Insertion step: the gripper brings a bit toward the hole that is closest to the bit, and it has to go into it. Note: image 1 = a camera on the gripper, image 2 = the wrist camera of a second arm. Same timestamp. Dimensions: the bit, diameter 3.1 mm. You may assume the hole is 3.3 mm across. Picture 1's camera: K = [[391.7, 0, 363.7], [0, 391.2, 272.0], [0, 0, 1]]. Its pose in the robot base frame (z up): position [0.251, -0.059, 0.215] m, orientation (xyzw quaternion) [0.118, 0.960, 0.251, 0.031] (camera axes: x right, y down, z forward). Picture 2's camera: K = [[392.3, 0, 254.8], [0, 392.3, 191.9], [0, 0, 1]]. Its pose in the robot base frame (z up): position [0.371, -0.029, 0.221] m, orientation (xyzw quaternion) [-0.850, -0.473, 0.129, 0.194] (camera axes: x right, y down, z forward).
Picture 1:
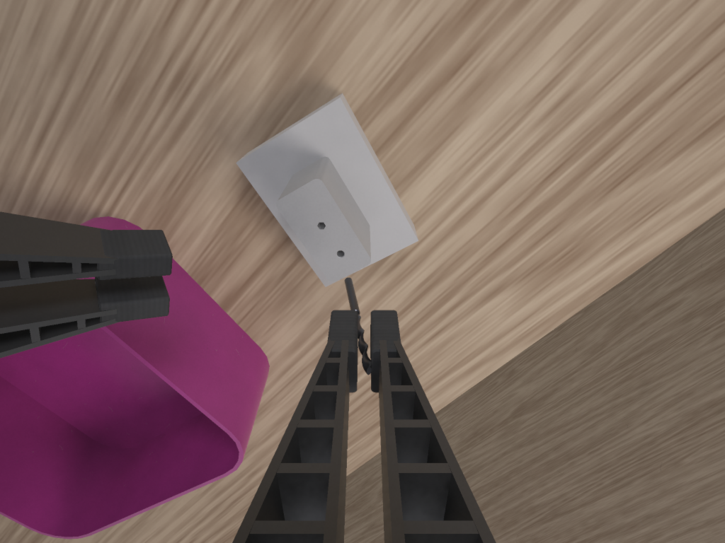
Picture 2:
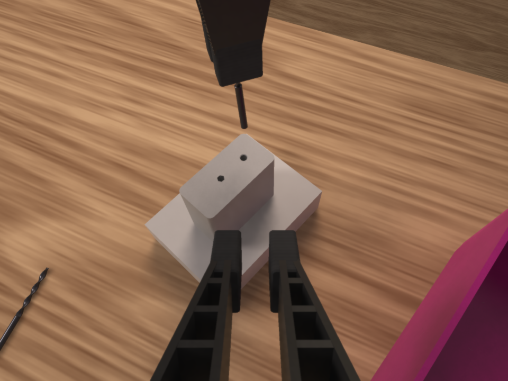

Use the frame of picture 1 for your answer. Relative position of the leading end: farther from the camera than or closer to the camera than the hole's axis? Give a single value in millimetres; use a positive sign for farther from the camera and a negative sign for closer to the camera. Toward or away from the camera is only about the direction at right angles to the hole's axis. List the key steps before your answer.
Picture 1: leading end at (348, 280), hole at (340, 254)
Picture 2: leading end at (244, 127), hole at (243, 157)
Let g be the gap along the axis, d the offset away from picture 1's camera, and s the offset to the right in picture 1
s ≈ 4.3 mm
In picture 1 it looks 10.1 mm out along the axis: 0.45 g + 0.89 d - 0.02 s = 10.1
In picture 2 it looks 1.9 mm across the axis (right is positive): 1.0 d - 0.08 s = 1.9
Solving: g = 18.2 mm, d = 2.2 mm
=> 2.2

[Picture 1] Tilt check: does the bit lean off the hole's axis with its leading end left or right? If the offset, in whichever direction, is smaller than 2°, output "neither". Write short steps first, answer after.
Leading end at (348, 280)
50 mm back along its center line: (367, 365)
If it were straight, that would be at (342, 367)
The difference has a component of 25.3 px right
At about 3.43 px/mm, that's 25.3 / 3.43 = 7.4 mm
Its back end leans asin(7.4 / 50) = 9° that way, so its leading end points left
=> Left

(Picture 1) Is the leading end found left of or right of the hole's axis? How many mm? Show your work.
Leading end at (348, 280), hole at (340, 254)
Gap along the axis ≈ 18.0 mm
Pushed straight in, it lands at (349, 259)
Its miss has a component of 9.7 px right
Scale that way ≈ 2.27 px/mm
Offset = 9.7 / 2.27 = 4.3 mm
=> 4.3 mm right

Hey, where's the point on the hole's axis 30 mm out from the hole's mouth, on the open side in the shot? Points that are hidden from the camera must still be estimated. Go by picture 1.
(336, 290)

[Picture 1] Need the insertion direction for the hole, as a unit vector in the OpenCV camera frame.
[0.00, -0.49, 0.87]

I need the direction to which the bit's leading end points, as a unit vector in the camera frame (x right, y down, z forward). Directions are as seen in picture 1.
[-0.15, -0.48, 0.86]

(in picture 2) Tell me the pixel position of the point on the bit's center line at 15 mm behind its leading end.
(240, 101)

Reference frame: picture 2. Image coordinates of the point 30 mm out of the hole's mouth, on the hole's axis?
(239, 118)

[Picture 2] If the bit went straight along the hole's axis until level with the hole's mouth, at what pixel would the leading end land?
(246, 149)

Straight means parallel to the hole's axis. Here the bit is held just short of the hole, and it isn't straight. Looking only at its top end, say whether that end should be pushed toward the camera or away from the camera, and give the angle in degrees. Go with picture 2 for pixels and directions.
Toward the camera, 8°

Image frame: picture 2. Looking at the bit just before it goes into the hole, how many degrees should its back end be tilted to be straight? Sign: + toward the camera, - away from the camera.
+8°
